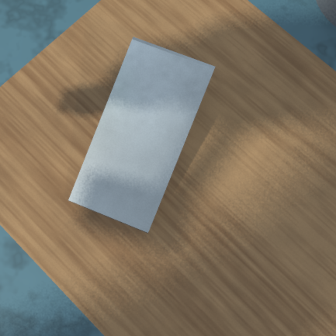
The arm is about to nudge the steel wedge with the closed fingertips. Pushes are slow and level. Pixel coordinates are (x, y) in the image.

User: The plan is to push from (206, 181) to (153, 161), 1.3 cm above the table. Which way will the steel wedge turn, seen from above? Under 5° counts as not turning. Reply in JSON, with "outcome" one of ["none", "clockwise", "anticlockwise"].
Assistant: {"outcome": "clockwise"}
